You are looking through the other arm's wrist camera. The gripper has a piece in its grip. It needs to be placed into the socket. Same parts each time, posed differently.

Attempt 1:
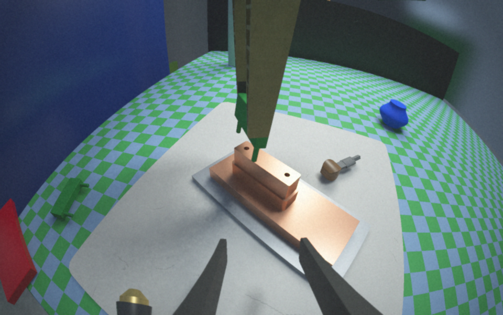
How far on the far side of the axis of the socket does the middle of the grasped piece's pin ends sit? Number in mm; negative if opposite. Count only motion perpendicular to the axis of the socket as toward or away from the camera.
16.1
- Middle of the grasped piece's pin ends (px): (245, 145)

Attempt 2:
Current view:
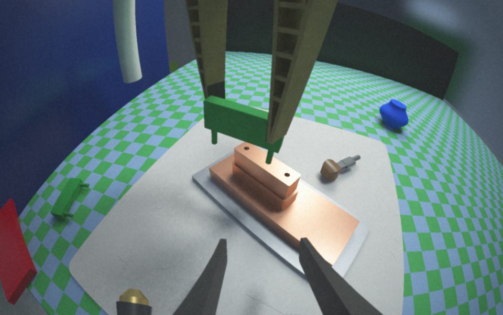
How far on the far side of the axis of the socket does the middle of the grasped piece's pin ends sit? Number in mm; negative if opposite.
-7.2
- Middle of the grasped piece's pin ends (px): (240, 152)

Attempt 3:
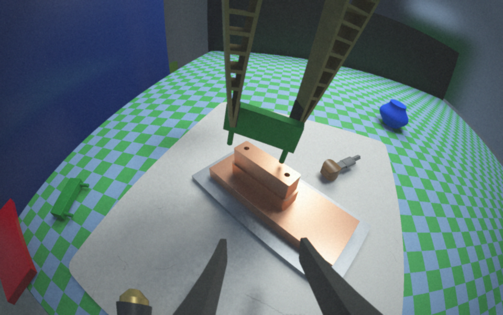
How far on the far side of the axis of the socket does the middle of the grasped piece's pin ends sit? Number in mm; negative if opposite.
1.1
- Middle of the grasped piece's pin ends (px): (255, 153)

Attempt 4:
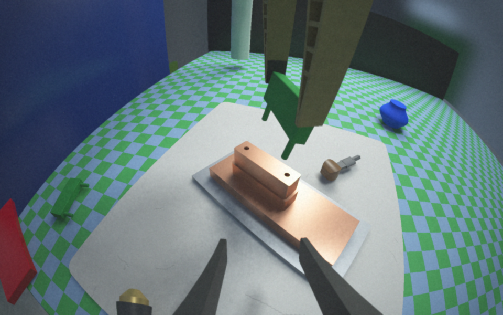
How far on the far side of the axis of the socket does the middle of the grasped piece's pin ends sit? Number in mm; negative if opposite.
-6.9
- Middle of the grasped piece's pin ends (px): (272, 137)

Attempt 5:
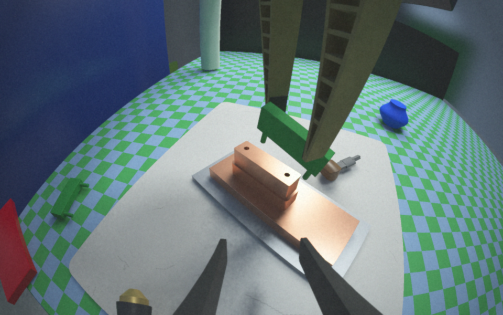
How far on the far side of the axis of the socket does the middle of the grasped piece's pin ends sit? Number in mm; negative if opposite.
-2.4
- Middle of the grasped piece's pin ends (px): (283, 159)

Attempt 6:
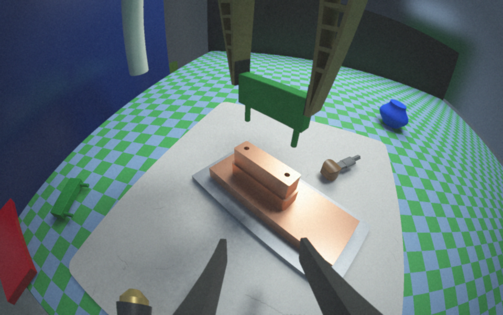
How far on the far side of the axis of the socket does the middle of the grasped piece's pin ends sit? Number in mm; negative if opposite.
0.0
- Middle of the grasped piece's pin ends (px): (268, 132)

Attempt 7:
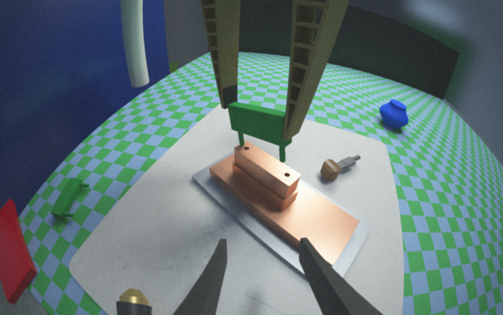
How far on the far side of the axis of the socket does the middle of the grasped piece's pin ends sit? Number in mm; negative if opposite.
3.2
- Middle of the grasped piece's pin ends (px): (260, 152)
